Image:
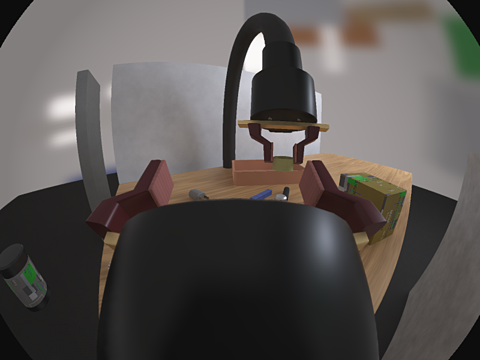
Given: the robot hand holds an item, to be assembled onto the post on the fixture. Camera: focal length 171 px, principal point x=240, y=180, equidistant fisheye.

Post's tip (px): x=280, y=195
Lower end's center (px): x=282, y=169
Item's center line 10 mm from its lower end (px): x=283, y=161
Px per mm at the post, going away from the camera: 0.3
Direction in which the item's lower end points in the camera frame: [0.01, 0.95, 0.31]
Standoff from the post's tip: 0.034 m
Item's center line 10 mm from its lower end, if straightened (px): x=283, y=161
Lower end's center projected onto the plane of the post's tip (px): x=280, y=195

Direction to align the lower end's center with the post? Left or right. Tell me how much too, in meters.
0.000 m

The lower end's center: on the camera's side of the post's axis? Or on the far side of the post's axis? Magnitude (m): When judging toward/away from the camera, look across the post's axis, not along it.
Can't tell exactly from this view: probably between 0.006 m to the camera's side and 0.008 m to the far side. A closer look or another angle would help.
